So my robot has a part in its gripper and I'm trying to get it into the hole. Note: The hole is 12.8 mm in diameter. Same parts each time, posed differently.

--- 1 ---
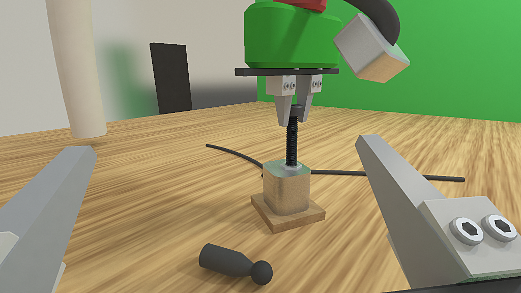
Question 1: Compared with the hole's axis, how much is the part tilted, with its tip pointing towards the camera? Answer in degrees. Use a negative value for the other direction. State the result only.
0
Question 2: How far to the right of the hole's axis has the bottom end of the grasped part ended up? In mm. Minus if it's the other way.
0.0
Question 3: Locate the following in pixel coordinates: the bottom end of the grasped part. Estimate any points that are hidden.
(291, 164)
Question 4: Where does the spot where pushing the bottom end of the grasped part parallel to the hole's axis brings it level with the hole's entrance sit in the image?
(291, 164)
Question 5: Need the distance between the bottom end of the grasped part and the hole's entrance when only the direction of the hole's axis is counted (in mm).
0.2 mm

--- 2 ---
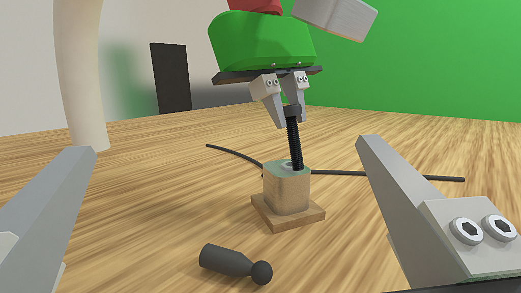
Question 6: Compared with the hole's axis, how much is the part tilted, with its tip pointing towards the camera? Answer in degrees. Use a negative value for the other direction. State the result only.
5
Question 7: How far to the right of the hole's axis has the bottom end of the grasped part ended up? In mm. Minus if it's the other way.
7.3
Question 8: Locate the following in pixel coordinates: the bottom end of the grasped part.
(298, 169)
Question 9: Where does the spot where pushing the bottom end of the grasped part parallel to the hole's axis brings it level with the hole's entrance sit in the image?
(298, 171)
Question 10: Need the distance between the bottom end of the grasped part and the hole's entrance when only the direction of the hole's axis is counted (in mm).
2.9 mm

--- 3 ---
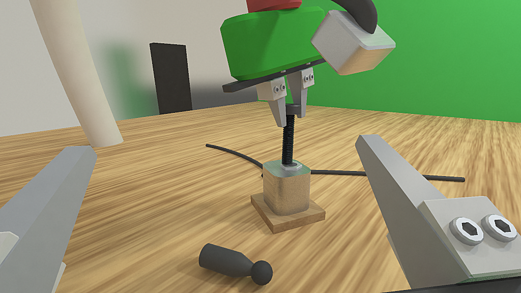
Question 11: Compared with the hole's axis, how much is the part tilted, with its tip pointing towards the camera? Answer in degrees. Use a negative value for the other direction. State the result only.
2
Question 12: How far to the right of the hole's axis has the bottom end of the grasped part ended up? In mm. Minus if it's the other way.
-4.7
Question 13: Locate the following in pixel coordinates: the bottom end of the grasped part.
(286, 163)
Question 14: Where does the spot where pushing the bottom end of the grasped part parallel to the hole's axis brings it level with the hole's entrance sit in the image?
(286, 164)
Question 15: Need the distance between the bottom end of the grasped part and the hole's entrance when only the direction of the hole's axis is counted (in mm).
1.2 mm
